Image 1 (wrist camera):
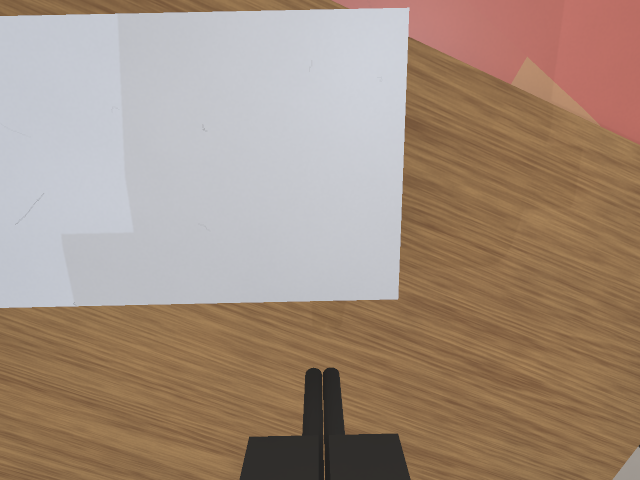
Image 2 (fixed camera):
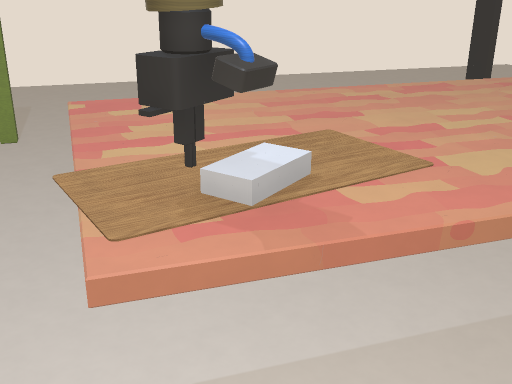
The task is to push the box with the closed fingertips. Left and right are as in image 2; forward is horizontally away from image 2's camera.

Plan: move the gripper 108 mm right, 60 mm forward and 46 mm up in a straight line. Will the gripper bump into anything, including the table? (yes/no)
no
